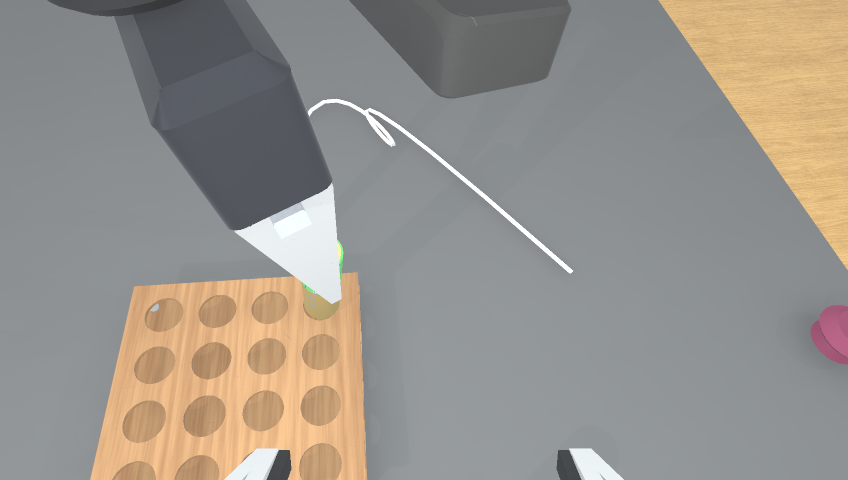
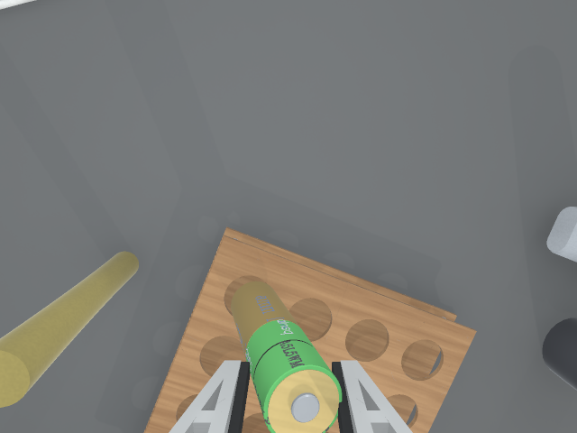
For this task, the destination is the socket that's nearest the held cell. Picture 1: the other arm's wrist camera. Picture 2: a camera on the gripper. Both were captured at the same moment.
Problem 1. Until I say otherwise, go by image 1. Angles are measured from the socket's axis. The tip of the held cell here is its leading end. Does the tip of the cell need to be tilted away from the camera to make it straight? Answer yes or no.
no
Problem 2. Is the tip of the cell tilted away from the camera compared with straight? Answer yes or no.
yes
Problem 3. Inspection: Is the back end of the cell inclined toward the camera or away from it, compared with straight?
The back end is inclined 9° toward the camera.
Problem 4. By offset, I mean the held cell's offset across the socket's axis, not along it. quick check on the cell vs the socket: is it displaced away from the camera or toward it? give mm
toward the camera, 2.4 mm
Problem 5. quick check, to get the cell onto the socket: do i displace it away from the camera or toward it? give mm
away from the camera, 2.4 mm
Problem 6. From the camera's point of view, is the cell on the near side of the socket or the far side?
The near side.
